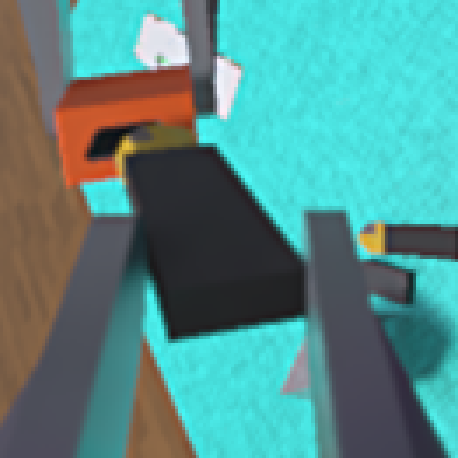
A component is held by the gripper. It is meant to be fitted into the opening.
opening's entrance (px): (130, 140)
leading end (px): (152, 130)
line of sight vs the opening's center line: 17°
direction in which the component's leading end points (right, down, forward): [-0.28, -0.20, 0.94]
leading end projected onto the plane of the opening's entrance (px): (152, 126)
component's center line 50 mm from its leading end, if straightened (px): (146, 252)
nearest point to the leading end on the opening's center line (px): (129, 144)

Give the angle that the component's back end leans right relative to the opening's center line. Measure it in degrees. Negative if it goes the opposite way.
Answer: 10

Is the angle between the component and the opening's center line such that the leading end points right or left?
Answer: left

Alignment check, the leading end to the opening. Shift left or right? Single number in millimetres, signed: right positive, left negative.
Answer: -3.8

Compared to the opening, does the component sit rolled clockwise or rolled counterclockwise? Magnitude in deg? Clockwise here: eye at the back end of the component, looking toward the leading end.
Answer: clockwise, 5°

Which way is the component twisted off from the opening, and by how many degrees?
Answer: Clockwise, 5°

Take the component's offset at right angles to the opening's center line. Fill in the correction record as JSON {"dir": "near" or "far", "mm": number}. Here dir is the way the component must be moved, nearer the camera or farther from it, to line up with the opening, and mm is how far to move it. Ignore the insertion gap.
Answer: {"dir": "far", "mm": 2.9}

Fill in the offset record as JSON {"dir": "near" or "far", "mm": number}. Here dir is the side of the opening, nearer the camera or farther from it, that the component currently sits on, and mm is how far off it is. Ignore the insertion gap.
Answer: {"dir": "near", "mm": 2.9}
